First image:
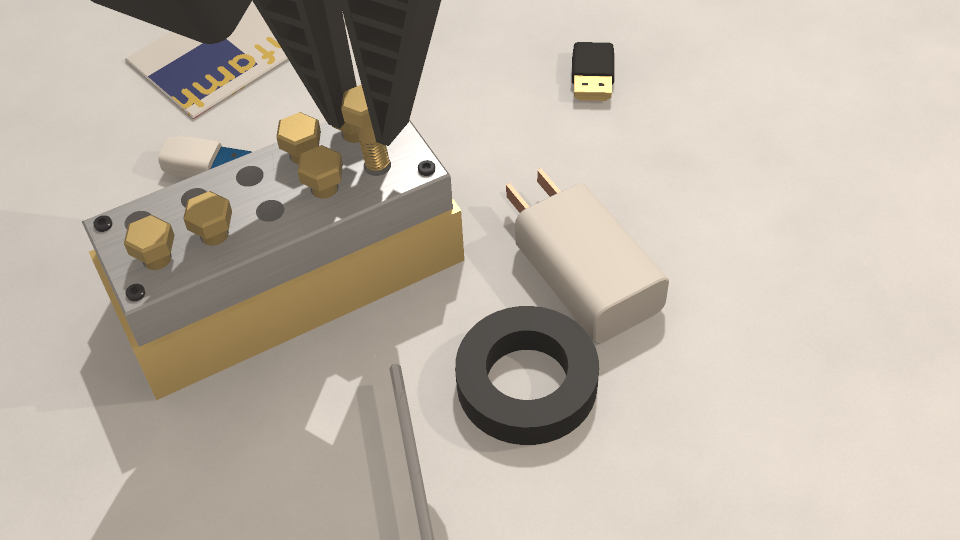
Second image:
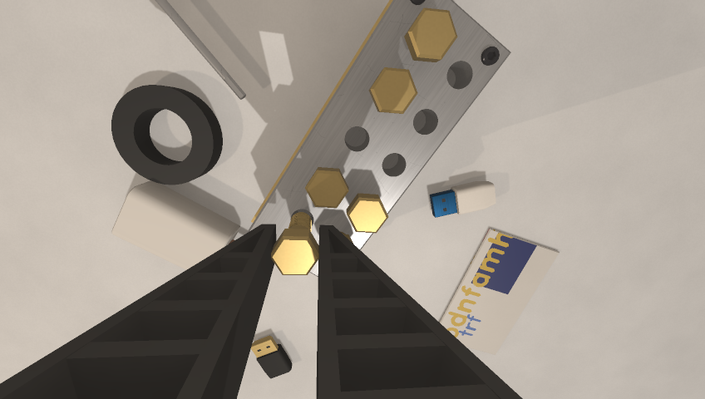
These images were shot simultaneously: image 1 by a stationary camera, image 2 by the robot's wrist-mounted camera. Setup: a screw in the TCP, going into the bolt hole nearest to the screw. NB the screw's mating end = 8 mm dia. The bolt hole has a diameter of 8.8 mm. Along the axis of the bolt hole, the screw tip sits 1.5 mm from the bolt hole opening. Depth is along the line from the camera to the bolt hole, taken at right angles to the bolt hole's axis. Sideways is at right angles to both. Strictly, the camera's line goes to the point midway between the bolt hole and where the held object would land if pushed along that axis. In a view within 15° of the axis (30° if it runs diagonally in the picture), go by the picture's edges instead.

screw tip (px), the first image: [377, 162]
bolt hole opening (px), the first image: [377, 165]
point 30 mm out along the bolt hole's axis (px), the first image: [367, 97]
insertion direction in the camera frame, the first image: [0.03, 0.60, 0.80]
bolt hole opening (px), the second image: [302, 219]
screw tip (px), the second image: [301, 221]
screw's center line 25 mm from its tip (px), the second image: [295, 253]
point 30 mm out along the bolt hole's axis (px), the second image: [287, 258]
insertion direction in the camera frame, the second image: [-0.04, -0.30, 0.95]
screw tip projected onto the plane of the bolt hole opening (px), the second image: [301, 219]
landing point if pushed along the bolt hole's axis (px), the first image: [377, 165]
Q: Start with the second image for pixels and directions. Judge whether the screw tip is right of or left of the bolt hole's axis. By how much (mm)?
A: left, 0.1 mm
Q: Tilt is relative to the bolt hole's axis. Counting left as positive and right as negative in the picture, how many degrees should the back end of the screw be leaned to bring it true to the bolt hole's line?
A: 4°
